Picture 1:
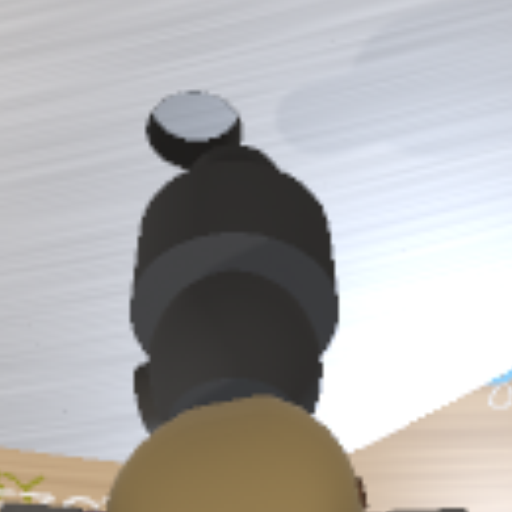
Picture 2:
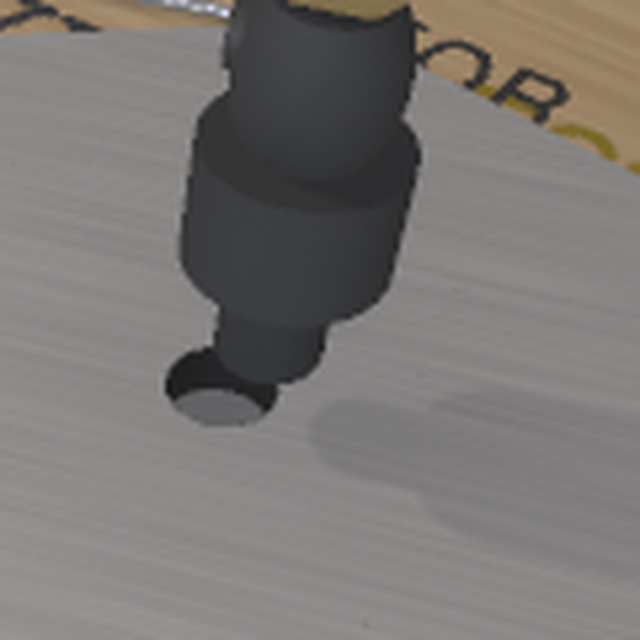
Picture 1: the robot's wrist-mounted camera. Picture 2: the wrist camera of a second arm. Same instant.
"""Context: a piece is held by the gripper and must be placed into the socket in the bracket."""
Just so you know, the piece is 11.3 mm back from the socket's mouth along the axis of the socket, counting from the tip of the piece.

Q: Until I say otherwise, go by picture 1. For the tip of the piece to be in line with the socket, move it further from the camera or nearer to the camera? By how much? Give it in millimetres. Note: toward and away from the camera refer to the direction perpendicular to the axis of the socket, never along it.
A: 1 mm nearer
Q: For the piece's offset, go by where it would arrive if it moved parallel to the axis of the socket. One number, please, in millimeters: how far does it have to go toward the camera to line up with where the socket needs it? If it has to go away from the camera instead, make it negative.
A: +1 mm
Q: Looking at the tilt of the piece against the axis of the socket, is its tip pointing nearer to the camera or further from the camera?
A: further
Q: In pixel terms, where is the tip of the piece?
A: [234, 182]
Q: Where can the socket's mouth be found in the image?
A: [194, 131]
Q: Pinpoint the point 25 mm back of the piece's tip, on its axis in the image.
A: [234, 285]
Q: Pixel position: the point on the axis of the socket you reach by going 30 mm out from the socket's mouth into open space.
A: [187, 256]
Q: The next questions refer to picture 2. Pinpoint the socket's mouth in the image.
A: [221, 386]
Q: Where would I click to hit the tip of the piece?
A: [267, 350]
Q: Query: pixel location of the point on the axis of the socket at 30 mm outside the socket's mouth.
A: [245, 211]
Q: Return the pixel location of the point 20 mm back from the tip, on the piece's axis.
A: [292, 222]
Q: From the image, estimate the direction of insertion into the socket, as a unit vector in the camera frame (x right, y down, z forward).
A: [0.01, 0.61, 0.79]
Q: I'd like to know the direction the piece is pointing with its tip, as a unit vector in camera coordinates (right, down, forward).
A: [-0.03, 0.65, 0.76]
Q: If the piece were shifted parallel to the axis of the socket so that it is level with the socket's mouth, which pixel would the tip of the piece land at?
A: [257, 412]
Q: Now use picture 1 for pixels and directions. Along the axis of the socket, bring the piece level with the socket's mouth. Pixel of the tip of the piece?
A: [234, 139]
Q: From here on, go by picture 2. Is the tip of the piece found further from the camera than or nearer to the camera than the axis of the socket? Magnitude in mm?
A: 4 mm nearer
